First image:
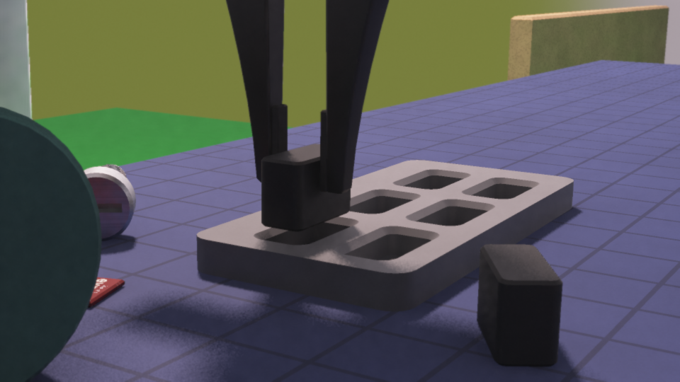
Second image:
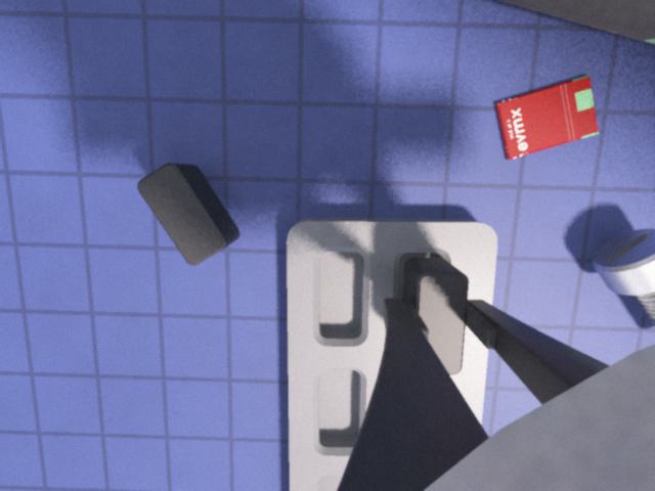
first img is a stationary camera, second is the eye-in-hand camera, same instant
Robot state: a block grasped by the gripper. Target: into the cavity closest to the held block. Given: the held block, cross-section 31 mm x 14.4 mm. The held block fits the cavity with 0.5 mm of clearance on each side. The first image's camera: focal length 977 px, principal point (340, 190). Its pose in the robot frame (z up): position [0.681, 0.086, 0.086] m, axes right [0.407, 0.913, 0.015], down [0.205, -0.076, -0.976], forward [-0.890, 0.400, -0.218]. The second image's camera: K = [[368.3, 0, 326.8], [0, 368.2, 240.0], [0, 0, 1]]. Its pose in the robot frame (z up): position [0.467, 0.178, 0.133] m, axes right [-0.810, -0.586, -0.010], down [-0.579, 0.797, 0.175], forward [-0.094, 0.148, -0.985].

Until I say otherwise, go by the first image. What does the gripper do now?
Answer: It's lined up and straight, so slide it straight in.
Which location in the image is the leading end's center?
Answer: (307, 218)
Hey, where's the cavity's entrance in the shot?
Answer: (307, 228)
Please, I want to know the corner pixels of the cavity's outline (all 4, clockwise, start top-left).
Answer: (256, 236), (314, 214), (356, 221), (300, 244)
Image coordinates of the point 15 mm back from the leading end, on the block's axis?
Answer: (307, 169)
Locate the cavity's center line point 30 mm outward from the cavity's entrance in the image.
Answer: (308, 130)
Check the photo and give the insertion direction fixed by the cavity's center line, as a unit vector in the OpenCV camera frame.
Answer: [-0.01, 0.98, 0.22]
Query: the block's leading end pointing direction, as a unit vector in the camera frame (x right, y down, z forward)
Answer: [-0.02, 0.98, 0.22]
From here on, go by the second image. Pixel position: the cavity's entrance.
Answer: (420, 299)
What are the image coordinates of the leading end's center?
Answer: (423, 301)
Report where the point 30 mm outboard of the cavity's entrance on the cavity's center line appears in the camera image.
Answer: (447, 336)
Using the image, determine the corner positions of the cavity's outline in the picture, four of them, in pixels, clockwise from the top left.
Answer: (400, 253), (446, 254), (440, 342), (396, 342)
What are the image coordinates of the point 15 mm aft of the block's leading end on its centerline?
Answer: (435, 318)
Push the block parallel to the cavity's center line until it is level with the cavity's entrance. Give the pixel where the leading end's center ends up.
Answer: (421, 298)
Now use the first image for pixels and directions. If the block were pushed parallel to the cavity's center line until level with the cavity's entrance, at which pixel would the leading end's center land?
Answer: (307, 228)
